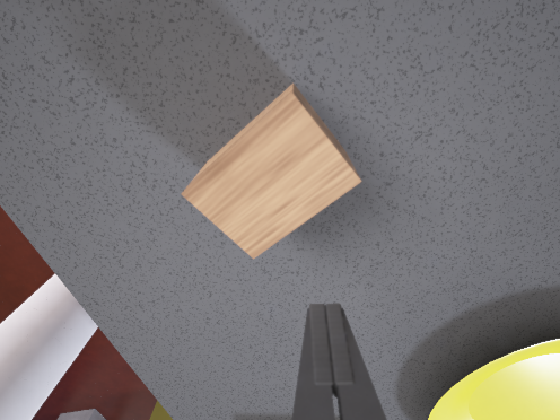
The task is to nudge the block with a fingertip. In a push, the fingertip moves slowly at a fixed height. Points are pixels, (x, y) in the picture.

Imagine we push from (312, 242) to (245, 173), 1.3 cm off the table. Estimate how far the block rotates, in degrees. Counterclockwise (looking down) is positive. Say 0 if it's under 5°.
-44
